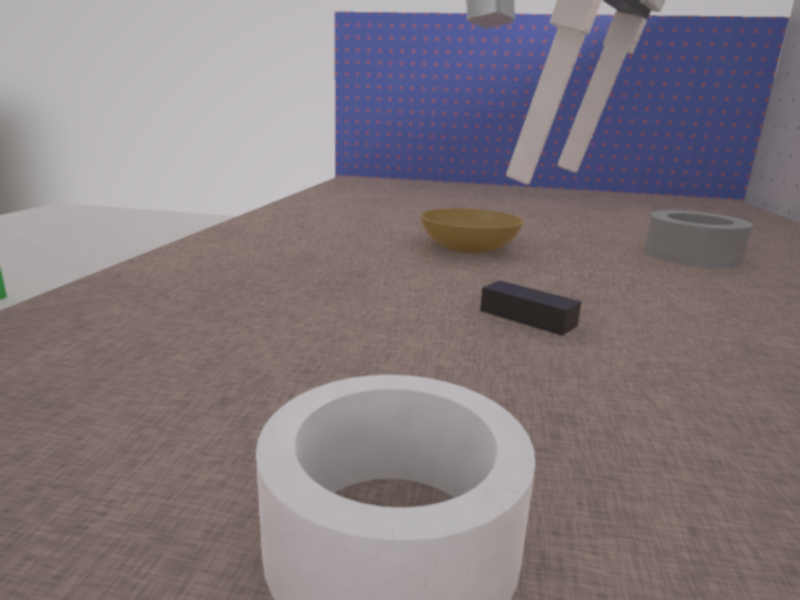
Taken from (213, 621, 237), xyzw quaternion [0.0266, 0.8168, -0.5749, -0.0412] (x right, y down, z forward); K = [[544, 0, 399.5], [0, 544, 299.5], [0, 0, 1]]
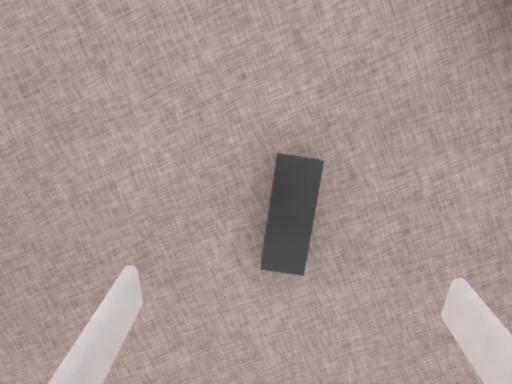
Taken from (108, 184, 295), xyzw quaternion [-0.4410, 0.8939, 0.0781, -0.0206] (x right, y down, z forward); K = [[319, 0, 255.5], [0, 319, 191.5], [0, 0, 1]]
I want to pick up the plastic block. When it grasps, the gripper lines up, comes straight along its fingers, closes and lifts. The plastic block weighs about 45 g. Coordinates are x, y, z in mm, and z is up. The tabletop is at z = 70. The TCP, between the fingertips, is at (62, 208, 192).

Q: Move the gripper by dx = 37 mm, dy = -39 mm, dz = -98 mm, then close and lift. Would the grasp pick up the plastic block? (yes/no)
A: no
